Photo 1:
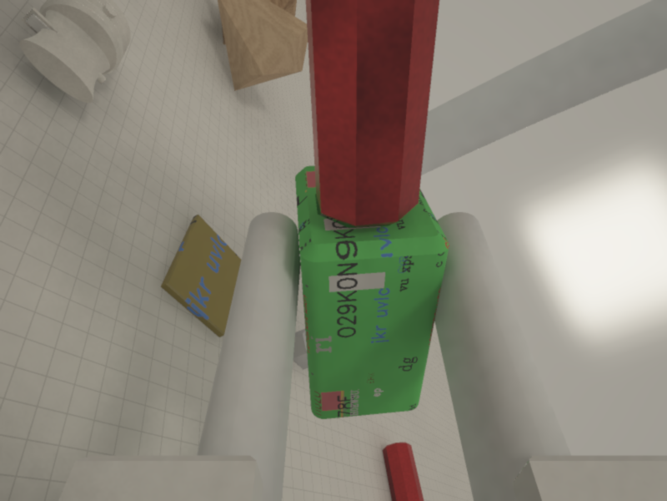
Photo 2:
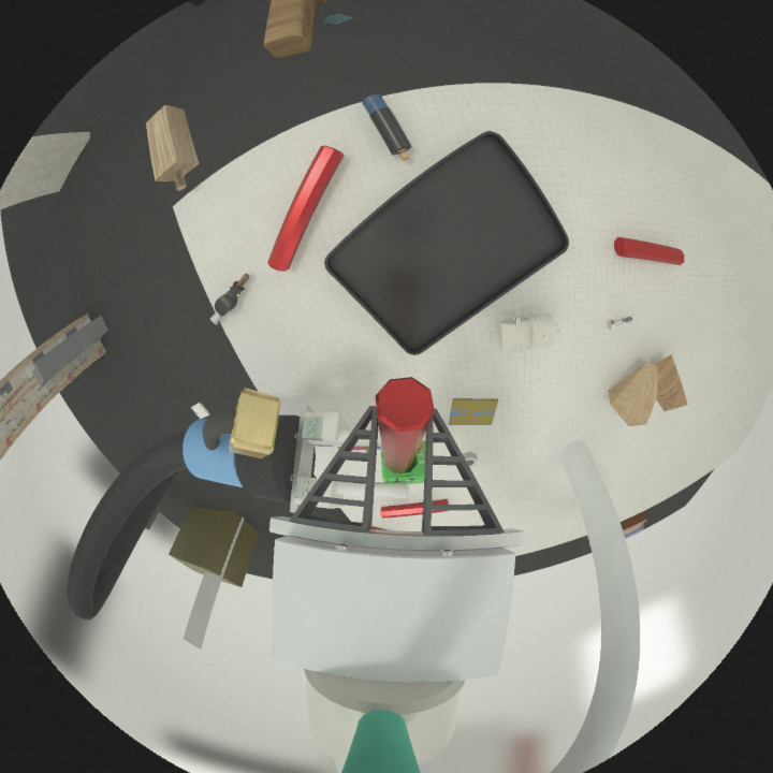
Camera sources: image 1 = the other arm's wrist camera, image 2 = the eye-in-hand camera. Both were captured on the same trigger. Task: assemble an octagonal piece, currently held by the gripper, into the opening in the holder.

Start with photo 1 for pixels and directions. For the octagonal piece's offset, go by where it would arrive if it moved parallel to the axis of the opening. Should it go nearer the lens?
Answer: No
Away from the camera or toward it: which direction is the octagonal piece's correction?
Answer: Away from the camera.
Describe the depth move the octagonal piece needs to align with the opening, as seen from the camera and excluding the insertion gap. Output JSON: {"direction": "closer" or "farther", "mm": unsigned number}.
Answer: {"direction": "farther", "mm": 4.1}
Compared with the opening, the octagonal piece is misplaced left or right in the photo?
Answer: Right
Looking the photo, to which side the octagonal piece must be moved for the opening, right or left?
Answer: Left
